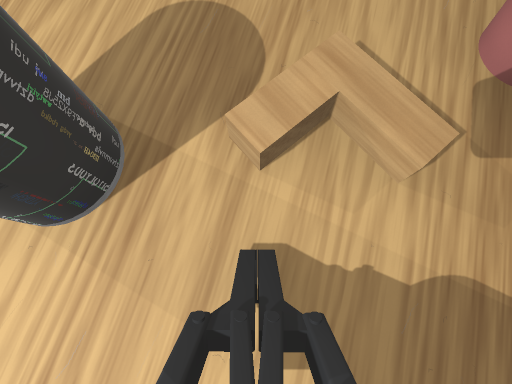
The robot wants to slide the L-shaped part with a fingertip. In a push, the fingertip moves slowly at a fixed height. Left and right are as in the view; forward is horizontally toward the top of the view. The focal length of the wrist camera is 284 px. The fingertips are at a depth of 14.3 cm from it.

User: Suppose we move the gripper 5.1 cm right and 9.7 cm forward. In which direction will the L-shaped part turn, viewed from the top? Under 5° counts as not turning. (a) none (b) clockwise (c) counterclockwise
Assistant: a
